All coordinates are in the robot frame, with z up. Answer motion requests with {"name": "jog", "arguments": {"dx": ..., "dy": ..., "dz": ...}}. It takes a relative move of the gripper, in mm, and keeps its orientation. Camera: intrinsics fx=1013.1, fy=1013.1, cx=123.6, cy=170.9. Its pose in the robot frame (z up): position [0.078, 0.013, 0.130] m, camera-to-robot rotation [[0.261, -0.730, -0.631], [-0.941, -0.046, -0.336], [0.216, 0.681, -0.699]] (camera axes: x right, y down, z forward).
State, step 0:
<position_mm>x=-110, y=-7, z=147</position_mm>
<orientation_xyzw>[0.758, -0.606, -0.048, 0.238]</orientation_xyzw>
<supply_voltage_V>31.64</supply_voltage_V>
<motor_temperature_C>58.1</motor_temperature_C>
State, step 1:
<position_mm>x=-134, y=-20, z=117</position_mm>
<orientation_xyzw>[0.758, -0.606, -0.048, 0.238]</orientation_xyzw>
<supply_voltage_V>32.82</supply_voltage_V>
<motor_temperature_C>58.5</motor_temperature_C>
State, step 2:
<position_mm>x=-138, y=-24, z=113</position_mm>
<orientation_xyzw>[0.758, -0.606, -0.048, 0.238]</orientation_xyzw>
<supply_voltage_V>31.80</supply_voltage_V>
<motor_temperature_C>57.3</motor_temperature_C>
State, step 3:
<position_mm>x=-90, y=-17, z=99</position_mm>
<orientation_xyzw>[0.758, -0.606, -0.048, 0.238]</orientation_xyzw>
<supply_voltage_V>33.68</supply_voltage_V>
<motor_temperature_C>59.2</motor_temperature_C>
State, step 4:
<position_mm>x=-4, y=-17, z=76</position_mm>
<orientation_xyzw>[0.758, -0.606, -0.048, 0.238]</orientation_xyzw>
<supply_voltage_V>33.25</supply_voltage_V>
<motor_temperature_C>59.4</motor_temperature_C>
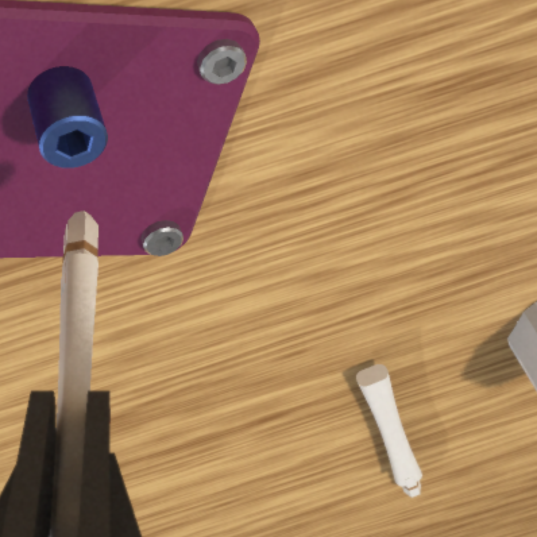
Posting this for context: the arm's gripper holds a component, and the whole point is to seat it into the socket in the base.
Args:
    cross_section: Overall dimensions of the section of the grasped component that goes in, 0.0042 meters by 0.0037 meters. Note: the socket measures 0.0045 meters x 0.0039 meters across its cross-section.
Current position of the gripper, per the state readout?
x=-4, y=-17, z=76
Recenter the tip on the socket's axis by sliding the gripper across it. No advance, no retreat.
{"name": "jog", "arguments": {"dx": 5, "dy": 1, "dz": 0}}
